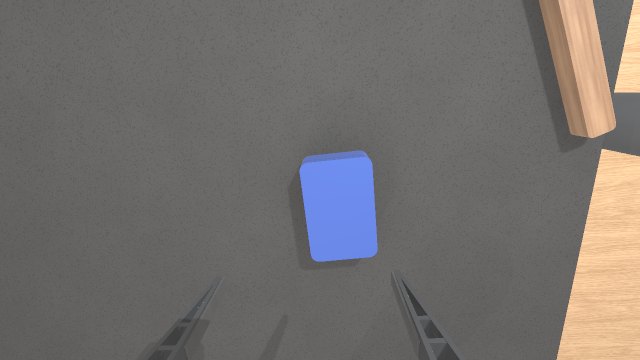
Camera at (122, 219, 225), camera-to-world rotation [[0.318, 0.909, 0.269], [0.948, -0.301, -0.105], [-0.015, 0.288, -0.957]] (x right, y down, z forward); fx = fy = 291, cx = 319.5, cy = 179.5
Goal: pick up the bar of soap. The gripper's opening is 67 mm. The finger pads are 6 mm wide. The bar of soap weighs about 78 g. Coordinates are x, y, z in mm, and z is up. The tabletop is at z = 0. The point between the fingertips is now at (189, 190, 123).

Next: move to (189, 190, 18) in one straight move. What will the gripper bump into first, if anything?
The bar of soap

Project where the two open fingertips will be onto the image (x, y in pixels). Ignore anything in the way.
(271, 195) and (360, 191)

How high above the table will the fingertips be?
18 mm
